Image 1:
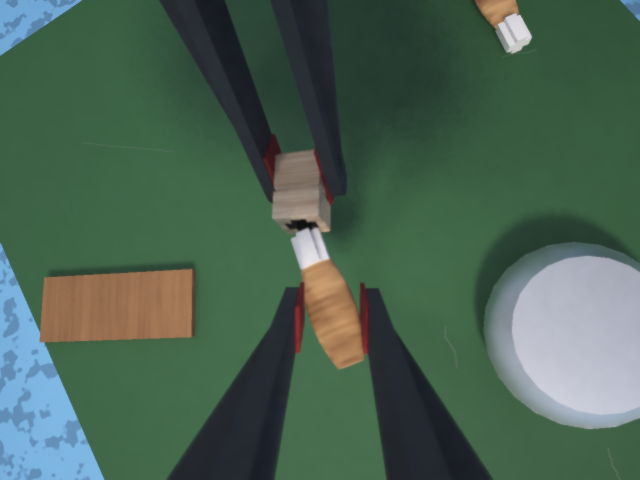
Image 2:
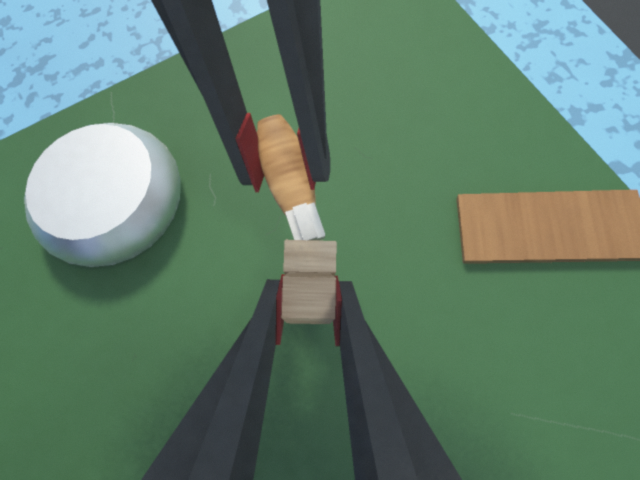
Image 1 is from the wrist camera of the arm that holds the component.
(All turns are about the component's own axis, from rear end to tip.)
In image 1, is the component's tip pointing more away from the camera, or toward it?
Away

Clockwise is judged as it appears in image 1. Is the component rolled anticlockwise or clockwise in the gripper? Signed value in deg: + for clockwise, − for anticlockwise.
-13
